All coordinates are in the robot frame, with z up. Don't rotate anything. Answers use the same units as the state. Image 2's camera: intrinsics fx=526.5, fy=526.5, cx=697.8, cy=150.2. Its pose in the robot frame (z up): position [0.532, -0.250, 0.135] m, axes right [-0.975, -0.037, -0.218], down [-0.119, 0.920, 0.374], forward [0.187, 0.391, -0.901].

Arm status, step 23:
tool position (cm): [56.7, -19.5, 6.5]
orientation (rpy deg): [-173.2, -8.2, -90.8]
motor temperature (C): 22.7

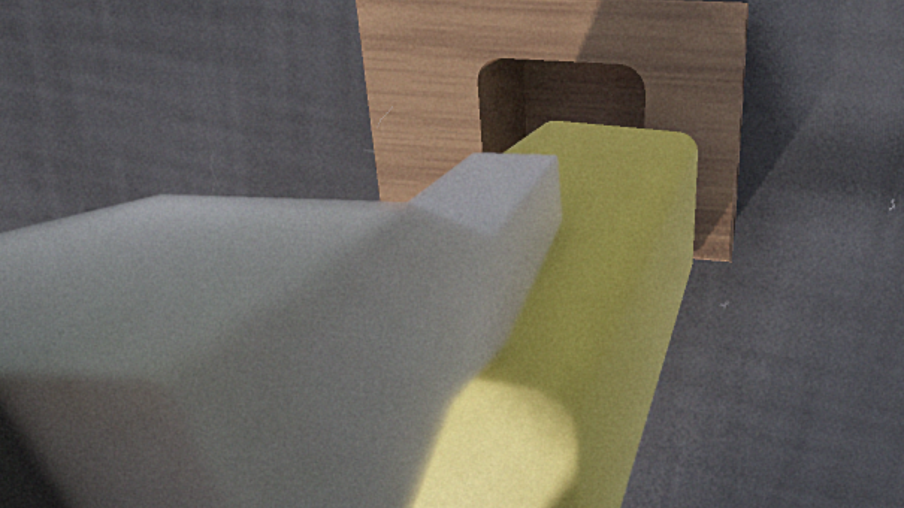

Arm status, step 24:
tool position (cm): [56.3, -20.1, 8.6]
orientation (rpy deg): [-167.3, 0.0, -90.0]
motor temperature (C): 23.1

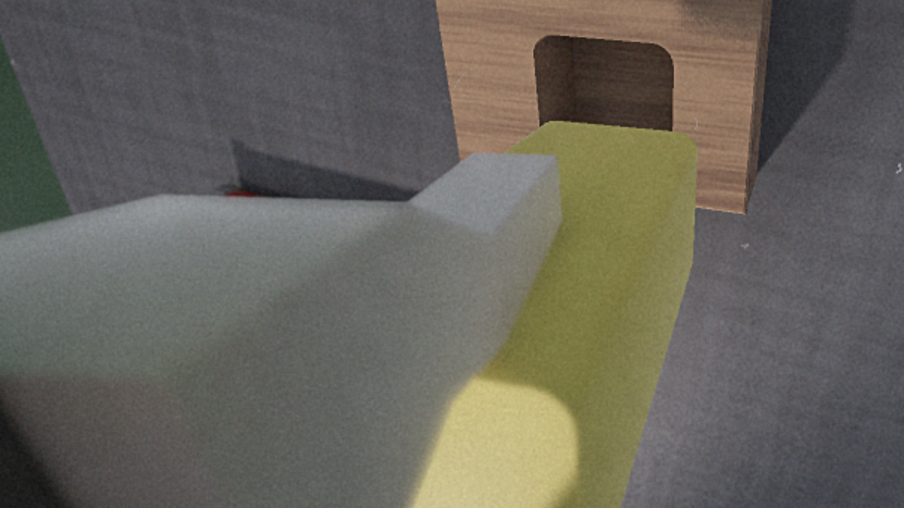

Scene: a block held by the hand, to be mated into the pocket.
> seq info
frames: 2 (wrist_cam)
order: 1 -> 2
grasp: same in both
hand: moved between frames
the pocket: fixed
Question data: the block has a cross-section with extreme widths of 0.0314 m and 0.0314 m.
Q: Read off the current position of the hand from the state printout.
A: [56.3, -20.1, 8.6]
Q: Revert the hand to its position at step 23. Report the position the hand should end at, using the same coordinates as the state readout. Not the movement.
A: [56.7, -19.5, 6.5]
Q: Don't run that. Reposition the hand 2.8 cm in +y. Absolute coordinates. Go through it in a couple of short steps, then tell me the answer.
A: Now at [56.3, -20.1, 8.6]
Move by [0.0, 2.8, 0.0]
x: 56.3 + 0.0 = 56.3
y: -20.1 + 2.8 = -17.3
z: 8.6 + 0.0 = 8.6
=> [56.3, -17.3, 8.6]
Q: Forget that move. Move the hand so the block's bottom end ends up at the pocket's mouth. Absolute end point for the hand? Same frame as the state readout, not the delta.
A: [57.6, -21.1, 6.1]
